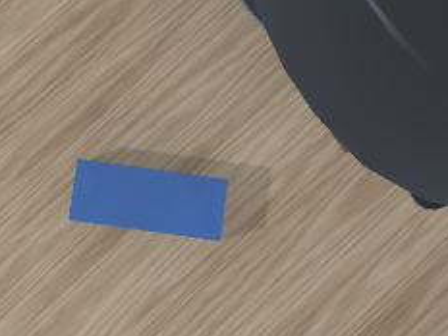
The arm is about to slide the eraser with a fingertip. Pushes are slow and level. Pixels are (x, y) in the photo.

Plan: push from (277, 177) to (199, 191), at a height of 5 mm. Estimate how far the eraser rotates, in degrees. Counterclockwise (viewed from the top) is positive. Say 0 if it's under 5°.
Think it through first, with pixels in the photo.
In the photo, it goes mostly left.
The center of mass is at (148, 200).
The push's line passes through the center of mass.
Pushing left, through the center of mass, slides it with almost no turn.
Answer: 0
